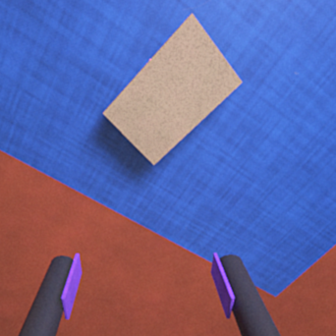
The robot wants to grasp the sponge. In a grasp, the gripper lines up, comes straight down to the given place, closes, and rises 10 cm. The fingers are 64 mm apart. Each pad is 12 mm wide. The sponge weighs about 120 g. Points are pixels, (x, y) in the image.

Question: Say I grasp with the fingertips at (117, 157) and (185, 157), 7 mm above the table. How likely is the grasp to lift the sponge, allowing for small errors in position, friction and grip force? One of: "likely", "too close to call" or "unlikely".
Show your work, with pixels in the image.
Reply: Way in: clear.
The fingers overlap it by 19 mm from their tips.
They meet a corner or a slope.
That's too steep for friction to hold.
Answer: unlikely
